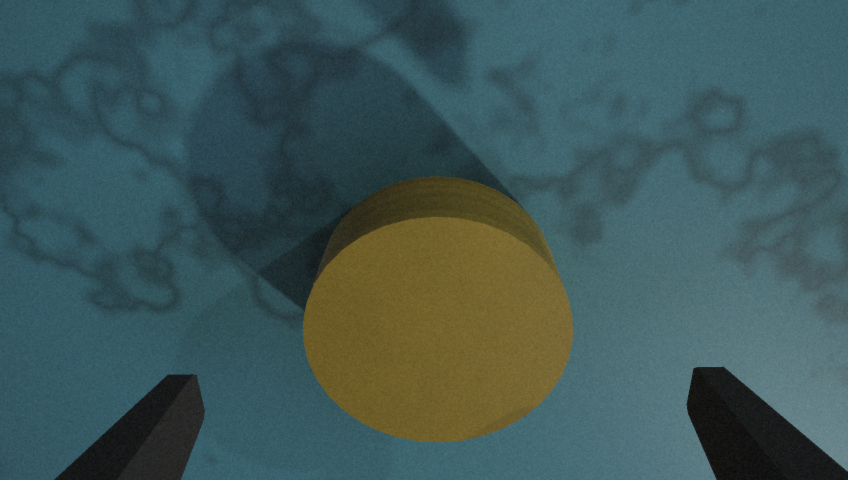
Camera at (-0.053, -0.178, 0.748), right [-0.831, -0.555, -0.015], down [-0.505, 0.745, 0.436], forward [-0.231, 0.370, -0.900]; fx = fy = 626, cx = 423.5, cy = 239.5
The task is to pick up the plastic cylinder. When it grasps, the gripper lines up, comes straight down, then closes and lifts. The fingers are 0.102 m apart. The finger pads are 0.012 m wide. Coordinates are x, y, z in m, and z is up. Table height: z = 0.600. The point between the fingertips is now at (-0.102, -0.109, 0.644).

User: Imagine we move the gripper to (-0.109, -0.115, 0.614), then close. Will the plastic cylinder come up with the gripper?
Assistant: Yes

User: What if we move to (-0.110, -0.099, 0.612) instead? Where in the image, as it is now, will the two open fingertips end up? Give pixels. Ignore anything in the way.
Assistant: (253, 351) and (642, 345)

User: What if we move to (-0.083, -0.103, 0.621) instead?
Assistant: (147, 311) and (576, 304)
